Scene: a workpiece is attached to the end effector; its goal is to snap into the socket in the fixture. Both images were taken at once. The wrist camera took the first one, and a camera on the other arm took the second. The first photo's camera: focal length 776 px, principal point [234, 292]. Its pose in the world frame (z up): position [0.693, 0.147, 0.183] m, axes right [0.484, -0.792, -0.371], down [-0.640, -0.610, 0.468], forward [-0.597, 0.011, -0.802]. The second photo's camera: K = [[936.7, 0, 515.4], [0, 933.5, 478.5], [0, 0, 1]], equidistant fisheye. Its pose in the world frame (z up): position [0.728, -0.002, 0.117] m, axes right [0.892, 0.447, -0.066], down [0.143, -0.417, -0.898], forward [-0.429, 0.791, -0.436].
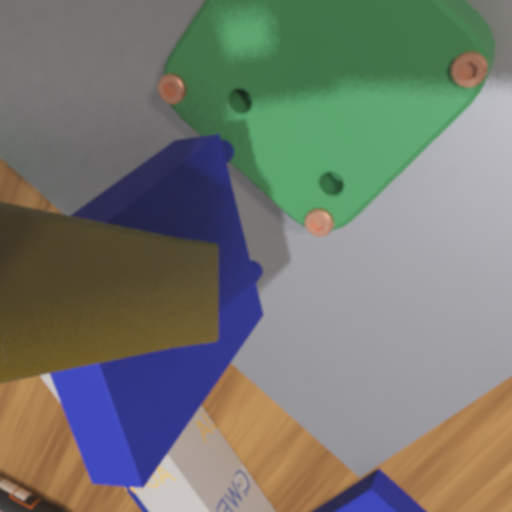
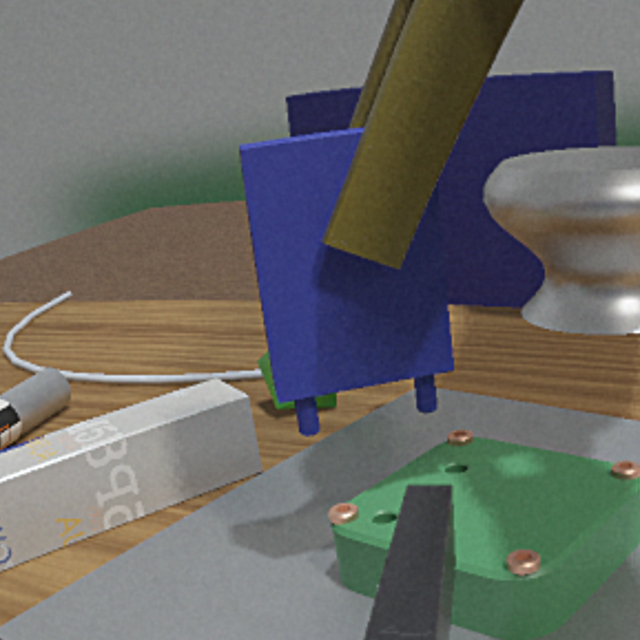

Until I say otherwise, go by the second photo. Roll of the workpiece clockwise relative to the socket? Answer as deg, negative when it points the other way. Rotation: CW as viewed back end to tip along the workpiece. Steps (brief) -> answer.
Across its tip, its midline runs from [300, 435] to [437, 408]
Matched to the socket, that would run from [321, 448] to [412, 397]
So it's rolled about 39° clockwise
Answer: 39
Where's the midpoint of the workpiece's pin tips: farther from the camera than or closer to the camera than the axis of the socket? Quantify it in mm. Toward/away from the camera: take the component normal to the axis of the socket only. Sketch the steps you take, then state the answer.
The second photo: tip at [369, 421], socket at [421, 491]
The first photo: tip at [239, 211], socket at [284, 143]
Let g be the gap along the axis, d the offset away from the second photo's camera, and s the offset to the right in the second photo
s ≈ -10.1 mm
In the second photo it looks 17.6 mm out along the axis: 0.9 g + 0.44 d + 0.01 s = 17.6
In the first photo it looks 3.6 mm across the axis (down is positive): -0.69 d - 0.72 s = 3.6
Solving: g = 17.1 mm, d = 5.3 mm
Answer: farther, 5.3 mm
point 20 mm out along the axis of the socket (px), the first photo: [254, 173]
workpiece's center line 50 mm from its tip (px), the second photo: [342, 209]
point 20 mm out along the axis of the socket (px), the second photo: [412, 412]
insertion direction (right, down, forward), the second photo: [0.07, 0.90, 0.44]
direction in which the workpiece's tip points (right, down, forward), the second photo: [0.07, 0.90, 0.44]
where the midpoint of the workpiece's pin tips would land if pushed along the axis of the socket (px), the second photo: [378, 487]
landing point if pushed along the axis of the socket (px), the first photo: [266, 183]
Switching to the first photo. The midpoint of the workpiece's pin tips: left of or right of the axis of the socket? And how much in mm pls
left, 4.4 mm
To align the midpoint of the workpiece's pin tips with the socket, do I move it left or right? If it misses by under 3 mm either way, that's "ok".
right
